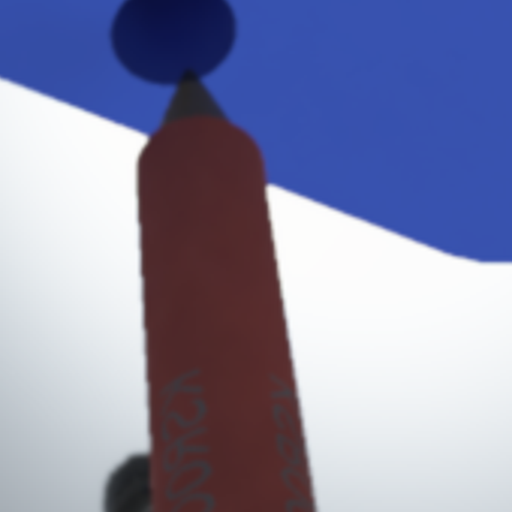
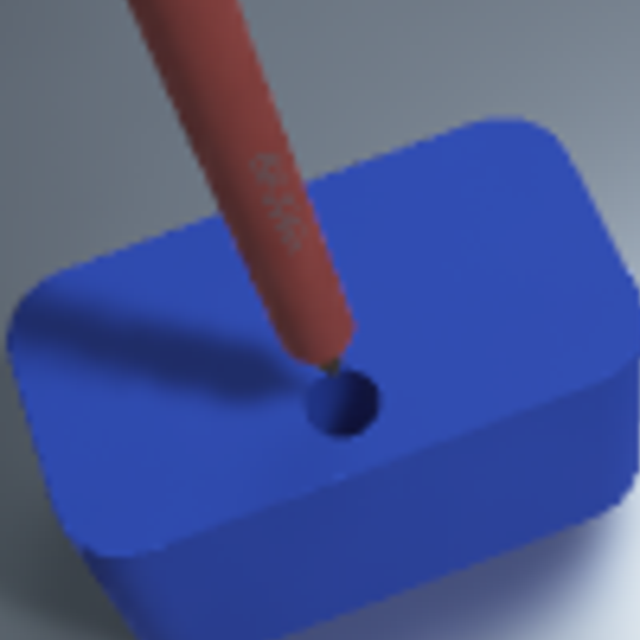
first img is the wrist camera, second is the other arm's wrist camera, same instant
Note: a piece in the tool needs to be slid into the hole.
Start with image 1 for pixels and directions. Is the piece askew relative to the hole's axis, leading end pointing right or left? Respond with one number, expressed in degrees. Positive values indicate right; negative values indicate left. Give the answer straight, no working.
4
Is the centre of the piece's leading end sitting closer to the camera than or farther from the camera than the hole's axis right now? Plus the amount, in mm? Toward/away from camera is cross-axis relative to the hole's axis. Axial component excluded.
0.5 mm closer
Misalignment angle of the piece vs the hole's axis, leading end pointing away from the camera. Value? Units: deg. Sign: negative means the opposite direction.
1
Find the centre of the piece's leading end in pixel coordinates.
(188, 73)
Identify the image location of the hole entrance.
(173, 32)
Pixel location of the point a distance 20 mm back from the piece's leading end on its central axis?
(204, 222)
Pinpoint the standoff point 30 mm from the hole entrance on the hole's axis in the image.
(221, 253)
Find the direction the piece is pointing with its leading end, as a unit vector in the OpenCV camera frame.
[0.05, -0.48, 0.87]
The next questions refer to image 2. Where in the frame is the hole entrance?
(342, 403)
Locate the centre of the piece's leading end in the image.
(334, 374)
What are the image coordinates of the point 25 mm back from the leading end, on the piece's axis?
(298, 287)
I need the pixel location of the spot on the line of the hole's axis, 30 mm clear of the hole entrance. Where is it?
(312, 293)
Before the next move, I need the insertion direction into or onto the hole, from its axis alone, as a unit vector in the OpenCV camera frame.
[0.04, 0.52, 0.85]
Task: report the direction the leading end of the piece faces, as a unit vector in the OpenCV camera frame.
[0.09, 0.48, 0.88]
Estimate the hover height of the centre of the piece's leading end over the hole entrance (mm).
7.3
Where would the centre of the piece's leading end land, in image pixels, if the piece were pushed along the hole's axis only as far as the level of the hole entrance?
(341, 398)
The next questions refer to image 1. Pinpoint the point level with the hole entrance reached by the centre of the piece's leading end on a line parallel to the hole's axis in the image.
(178, 26)
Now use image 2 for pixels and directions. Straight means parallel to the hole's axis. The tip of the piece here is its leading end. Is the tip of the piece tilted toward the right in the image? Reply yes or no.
yes
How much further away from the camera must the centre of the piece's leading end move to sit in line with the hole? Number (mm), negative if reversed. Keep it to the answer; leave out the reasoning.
-0.7
